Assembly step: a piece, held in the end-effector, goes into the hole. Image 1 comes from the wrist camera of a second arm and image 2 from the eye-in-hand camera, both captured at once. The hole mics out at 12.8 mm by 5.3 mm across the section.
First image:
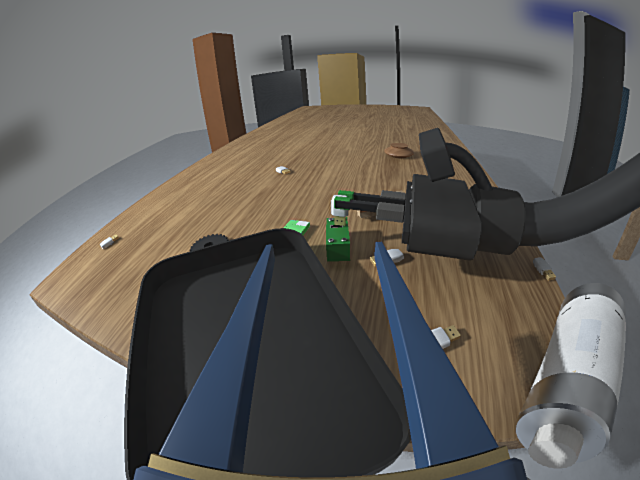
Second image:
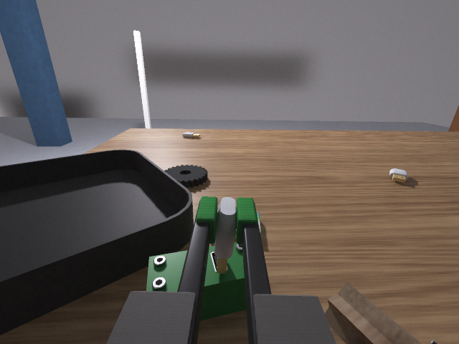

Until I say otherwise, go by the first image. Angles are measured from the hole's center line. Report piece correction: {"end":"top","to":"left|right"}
{"end":"top","to":"left"}
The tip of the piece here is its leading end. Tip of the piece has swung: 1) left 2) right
1
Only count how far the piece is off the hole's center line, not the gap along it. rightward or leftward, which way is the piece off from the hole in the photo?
rightward
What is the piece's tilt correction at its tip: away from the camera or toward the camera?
The tip needs 4° away from the camera.
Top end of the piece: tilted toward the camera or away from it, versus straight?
Away
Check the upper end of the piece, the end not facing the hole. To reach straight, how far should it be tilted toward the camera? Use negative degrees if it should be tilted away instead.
4°
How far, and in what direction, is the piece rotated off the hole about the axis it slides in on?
16 degrees clockwise
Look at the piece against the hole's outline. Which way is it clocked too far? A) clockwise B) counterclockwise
A
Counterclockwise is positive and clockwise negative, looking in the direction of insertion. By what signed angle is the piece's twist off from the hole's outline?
-16°
